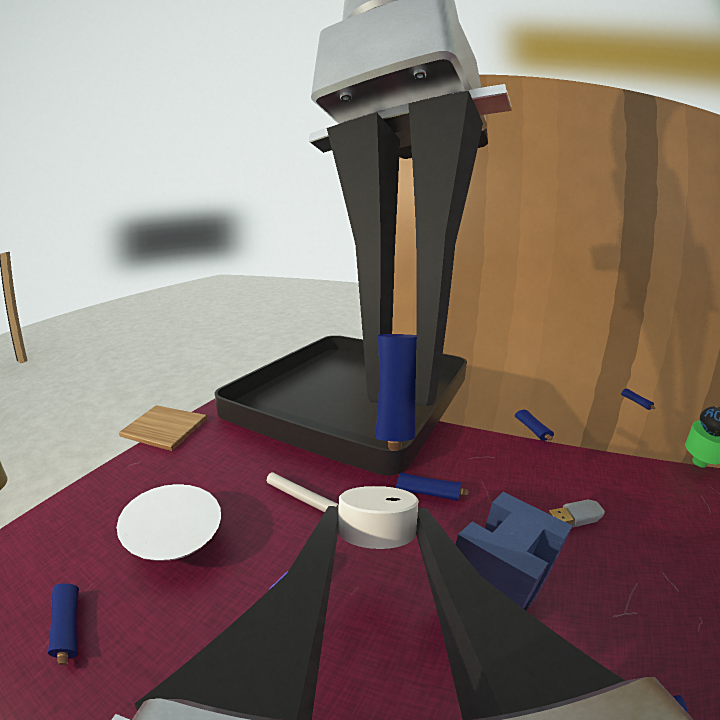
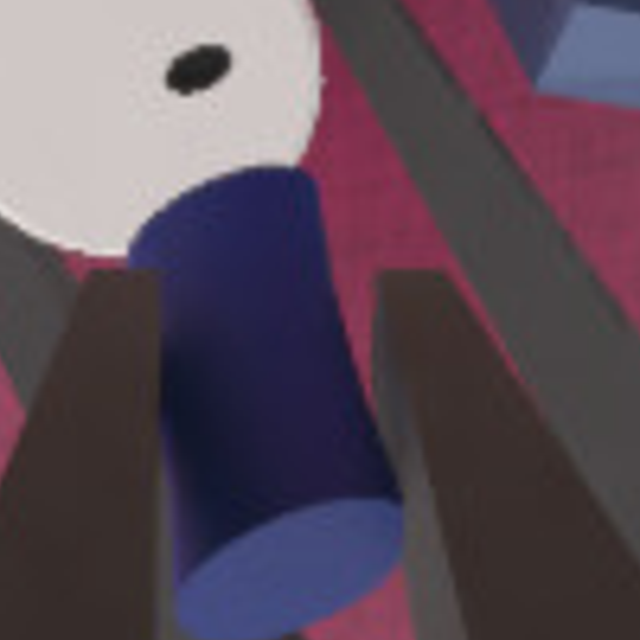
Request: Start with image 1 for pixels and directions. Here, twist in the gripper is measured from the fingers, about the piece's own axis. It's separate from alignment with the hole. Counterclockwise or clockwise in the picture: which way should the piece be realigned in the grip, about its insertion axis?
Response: clockwise
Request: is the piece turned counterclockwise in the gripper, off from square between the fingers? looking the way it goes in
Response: yes
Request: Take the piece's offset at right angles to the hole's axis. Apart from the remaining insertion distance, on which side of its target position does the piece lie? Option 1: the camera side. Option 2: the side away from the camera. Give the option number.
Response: 1
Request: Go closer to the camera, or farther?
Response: Farther.
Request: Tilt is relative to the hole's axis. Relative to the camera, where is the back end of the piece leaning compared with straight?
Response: Toward the camera
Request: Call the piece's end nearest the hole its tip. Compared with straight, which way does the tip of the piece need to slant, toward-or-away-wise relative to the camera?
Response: Toward the camera
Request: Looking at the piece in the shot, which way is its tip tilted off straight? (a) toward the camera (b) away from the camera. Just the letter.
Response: b
